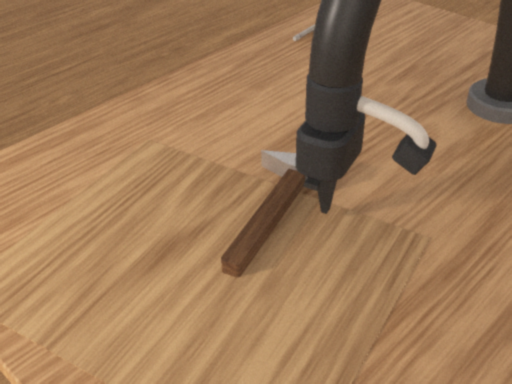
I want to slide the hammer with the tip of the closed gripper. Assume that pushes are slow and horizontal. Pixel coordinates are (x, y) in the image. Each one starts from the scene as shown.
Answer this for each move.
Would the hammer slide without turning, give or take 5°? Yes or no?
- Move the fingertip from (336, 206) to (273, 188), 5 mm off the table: No
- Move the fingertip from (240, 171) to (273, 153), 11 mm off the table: No
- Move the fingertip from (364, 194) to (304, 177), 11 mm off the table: Yes
